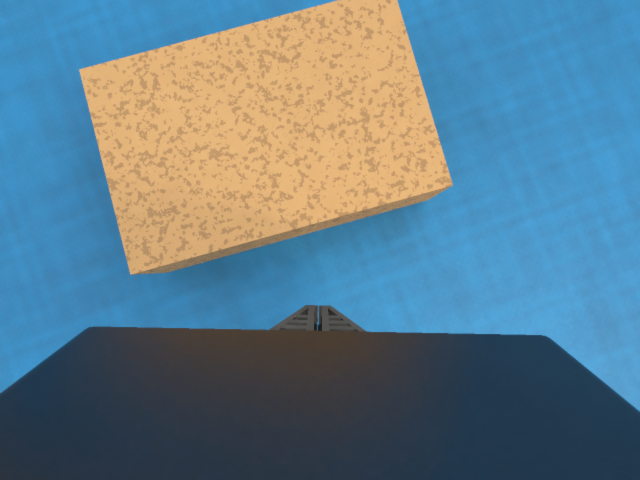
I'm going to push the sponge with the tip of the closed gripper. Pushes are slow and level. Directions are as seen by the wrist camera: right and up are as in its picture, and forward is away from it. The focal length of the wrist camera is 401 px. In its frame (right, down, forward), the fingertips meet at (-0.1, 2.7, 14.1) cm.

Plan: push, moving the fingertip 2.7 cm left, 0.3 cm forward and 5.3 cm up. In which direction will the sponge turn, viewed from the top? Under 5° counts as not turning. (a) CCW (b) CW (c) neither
b
